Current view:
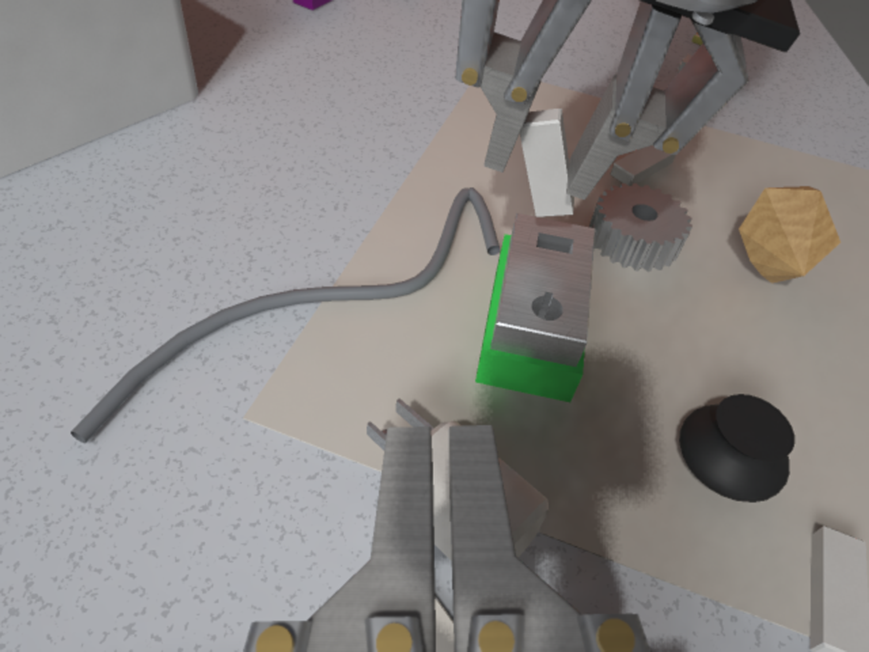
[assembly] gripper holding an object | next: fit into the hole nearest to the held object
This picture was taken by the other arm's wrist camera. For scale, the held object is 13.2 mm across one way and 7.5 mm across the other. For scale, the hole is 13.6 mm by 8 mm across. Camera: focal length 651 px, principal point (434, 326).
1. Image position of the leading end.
(555, 210)
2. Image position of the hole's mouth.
(555, 243)
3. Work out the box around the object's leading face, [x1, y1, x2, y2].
[538, 203, 572, 216]
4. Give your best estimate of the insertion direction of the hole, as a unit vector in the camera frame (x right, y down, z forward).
[-0.08, 0.60, 0.80]
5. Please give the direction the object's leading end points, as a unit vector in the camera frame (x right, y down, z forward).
[0.26, 0.62, 0.74]
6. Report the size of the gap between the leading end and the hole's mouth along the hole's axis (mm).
14.2 mm
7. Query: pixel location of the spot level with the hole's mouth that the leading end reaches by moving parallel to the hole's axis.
(547, 237)
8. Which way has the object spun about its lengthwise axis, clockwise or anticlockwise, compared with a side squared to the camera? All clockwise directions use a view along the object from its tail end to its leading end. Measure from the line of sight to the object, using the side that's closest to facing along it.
clockwise
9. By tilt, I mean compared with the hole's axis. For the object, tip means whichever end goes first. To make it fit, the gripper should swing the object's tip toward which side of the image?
Left
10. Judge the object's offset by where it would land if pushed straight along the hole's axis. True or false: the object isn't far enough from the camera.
False
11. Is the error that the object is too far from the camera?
Yes
